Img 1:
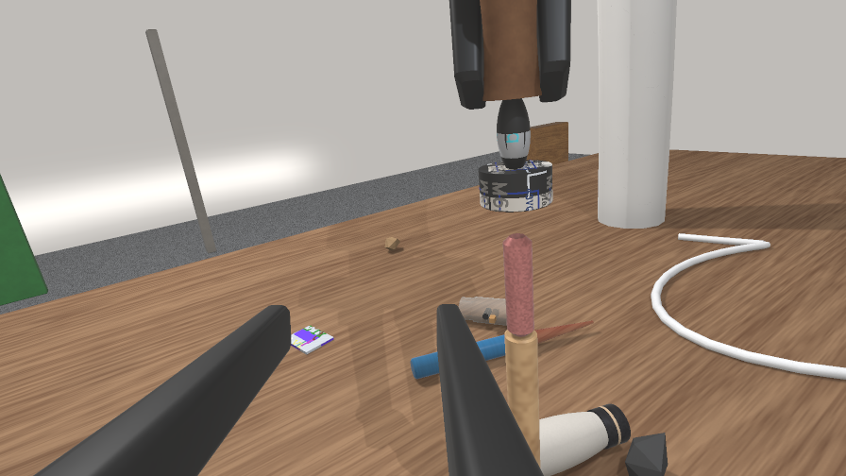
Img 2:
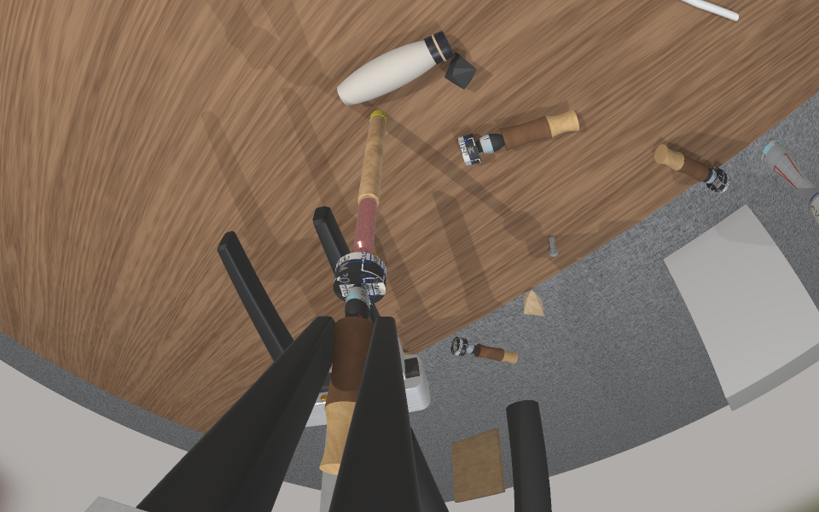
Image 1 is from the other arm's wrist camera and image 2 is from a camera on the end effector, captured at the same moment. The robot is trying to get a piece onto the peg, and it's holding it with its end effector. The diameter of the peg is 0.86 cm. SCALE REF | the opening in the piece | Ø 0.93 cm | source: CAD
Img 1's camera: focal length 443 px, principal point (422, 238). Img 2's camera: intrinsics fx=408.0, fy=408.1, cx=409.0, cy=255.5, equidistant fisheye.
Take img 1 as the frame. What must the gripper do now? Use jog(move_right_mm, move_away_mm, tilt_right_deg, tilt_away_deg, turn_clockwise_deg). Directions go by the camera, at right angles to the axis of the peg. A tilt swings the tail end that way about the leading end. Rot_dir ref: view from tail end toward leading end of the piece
jog(0.0, 0.0, 0, 0, 0)
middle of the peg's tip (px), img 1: (517, 236)
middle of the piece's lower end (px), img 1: (515, 202)
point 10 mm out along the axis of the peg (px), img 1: (515, 203)
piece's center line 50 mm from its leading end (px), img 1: (508, 13)
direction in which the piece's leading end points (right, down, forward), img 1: [0.10, 0.94, 0.32]
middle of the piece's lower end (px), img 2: (361, 269)
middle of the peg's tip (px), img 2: (363, 251)
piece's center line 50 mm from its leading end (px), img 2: (351, 380)
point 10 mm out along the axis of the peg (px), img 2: (361, 268)
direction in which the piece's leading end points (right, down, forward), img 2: [-0.01, -0.72, 0.70]
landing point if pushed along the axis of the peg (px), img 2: (363, 251)
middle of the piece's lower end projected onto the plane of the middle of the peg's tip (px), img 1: (517, 236)
